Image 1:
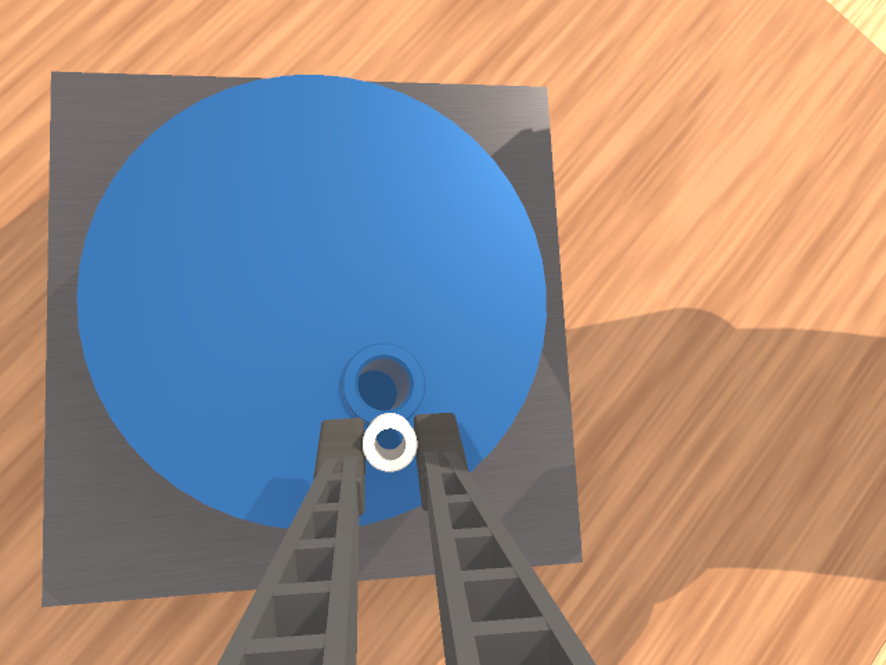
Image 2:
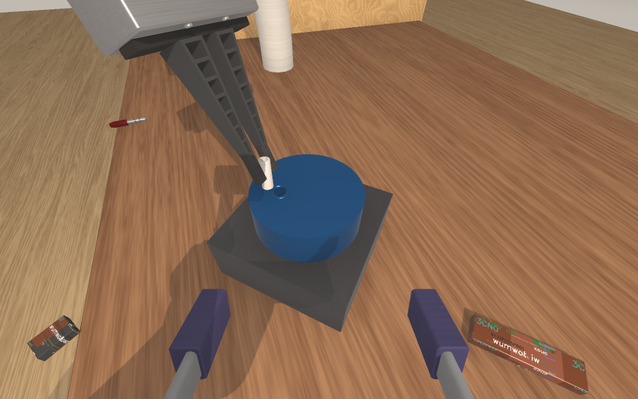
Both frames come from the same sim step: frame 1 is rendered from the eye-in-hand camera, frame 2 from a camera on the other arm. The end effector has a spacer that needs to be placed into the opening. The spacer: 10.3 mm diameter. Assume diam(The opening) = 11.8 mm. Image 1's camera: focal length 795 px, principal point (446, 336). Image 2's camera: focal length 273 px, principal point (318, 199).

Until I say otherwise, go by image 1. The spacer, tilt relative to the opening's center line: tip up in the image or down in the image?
Up
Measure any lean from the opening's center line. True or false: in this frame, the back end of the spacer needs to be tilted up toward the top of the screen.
True
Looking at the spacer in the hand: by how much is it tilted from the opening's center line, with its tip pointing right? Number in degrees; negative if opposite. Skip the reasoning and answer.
6
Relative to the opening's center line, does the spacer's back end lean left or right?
Left
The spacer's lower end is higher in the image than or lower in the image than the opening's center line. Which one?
Lower
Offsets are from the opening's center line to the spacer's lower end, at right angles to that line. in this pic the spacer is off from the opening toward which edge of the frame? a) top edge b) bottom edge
b
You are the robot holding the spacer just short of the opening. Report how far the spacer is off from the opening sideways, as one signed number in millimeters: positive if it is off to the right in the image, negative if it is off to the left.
+1.3 mm
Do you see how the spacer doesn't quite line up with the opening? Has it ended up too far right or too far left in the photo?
It's ended up too far right.
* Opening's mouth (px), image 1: (384, 384)
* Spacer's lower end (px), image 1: (389, 436)
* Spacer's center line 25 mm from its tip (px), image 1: (389, 443)
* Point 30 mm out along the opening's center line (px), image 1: (400, 370)
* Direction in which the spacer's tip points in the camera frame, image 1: [-0.07, 0.07, 0.99]
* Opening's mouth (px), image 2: (279, 190)
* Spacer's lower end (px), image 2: (267, 186)
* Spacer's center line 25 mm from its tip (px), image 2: (264, 163)
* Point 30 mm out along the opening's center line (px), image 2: (276, 165)
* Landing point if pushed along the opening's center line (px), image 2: (268, 187)
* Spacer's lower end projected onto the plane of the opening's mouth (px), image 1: (389, 436)
